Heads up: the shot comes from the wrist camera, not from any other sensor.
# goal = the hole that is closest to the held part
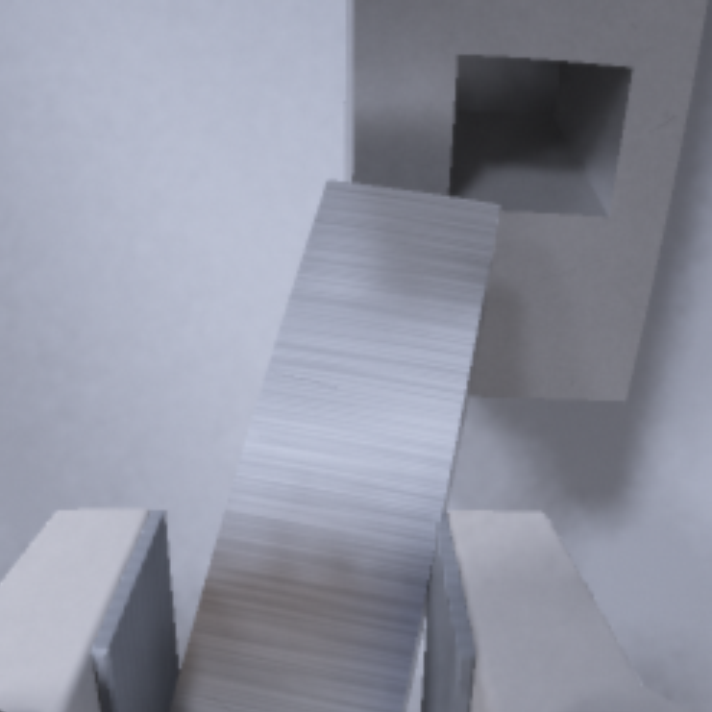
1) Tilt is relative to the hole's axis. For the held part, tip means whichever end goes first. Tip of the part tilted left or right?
Right
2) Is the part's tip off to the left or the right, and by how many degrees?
The right, 19°
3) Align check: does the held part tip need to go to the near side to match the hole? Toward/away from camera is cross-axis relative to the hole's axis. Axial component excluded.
yes
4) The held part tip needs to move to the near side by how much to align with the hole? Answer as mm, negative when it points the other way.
6
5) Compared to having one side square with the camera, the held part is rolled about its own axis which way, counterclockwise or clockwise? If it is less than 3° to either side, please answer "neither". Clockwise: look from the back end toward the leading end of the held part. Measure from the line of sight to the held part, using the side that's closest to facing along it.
counterclockwise
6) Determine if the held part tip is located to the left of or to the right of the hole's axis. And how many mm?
18 mm left
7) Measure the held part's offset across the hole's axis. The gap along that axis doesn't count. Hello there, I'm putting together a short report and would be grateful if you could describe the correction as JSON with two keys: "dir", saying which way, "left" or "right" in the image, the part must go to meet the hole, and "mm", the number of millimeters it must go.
{"dir": "right", "mm": 18}
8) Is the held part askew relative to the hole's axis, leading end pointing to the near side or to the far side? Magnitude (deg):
16° to the near side
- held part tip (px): (411, 247)
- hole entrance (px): (538, 138)
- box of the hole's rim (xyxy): [447, 54, 632, 217]
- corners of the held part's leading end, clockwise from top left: (327, 179), (500, 205), (485, 309), (334, 285)
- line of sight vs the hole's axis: 24°
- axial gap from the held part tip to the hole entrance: 7 mm
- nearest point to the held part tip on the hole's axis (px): (548, 159)
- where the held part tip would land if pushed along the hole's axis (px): (407, 221)
